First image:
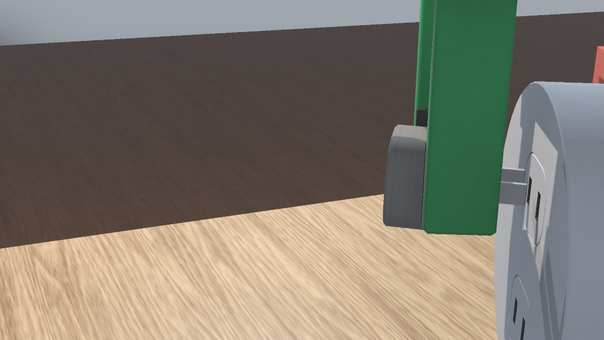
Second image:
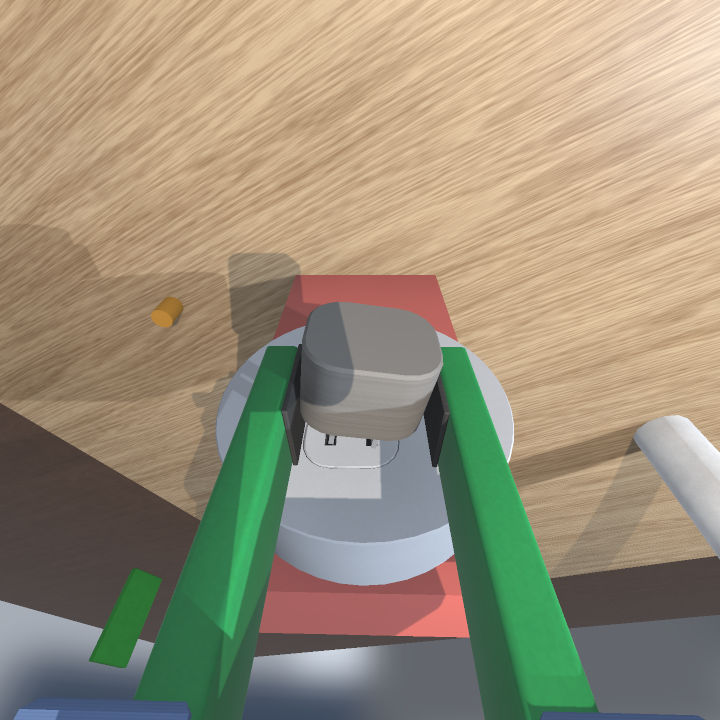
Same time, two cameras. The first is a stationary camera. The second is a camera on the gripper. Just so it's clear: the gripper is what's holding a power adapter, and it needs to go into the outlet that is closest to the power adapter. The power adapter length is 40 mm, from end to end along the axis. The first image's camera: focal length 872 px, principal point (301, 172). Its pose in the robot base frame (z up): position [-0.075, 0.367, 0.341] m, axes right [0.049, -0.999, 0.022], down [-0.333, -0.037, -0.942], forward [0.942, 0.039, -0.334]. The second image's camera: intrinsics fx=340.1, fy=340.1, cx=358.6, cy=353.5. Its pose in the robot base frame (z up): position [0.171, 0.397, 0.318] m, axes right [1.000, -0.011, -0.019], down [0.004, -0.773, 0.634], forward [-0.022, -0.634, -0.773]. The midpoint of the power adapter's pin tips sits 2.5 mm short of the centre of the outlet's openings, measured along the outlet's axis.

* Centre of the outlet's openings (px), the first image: (533, 198)
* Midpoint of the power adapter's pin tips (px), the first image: (525, 187)
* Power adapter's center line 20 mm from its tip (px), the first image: (456, 180)
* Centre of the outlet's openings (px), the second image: (351, 434)
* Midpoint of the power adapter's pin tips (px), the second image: (352, 438)
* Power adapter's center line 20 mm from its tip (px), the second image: (361, 393)
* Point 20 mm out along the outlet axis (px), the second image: (349, 390)
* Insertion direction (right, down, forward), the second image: [0.01, 0.77, 0.63]
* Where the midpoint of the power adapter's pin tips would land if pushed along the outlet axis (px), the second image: (352, 443)
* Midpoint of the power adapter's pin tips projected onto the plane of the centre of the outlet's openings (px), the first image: (534, 187)

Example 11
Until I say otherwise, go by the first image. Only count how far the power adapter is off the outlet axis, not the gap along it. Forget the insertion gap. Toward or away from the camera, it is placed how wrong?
Too much toward the camera

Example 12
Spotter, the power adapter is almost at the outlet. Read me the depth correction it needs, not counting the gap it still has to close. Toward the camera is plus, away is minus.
-0.7 mm

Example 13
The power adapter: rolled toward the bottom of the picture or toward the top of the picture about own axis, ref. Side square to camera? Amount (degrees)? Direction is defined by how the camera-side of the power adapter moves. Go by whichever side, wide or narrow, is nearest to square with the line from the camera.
19 degrees down

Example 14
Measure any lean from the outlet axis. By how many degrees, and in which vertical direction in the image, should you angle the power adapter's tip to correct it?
3° up

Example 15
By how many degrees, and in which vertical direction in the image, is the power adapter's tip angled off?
3° down

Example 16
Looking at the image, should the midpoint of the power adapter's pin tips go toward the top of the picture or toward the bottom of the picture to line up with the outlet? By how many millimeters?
3.2 mm down

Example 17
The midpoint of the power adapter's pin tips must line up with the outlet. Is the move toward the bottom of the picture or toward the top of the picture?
Down

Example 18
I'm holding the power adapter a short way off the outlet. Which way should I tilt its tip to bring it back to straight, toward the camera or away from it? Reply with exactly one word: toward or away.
away

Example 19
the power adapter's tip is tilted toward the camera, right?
yes
